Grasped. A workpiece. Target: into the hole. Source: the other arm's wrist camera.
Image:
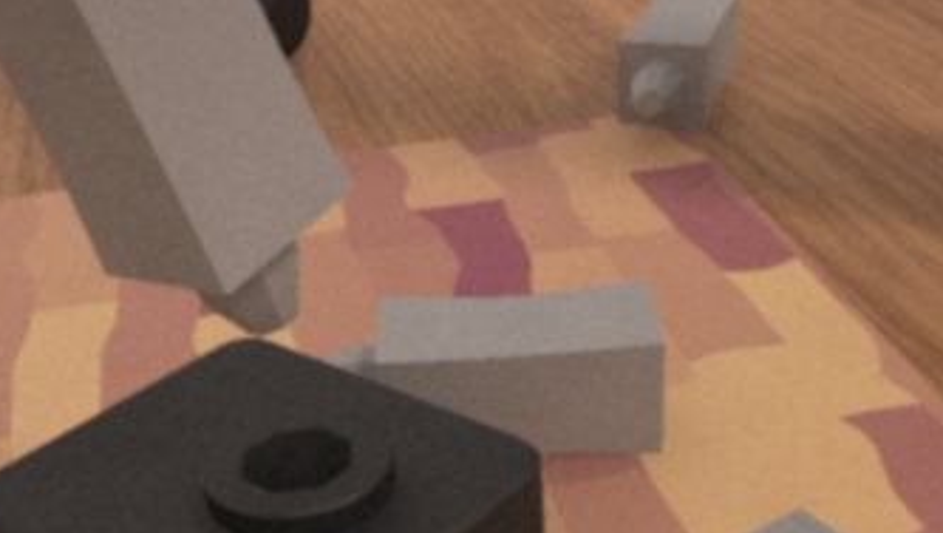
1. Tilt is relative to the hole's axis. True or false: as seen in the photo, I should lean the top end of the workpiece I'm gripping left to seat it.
False
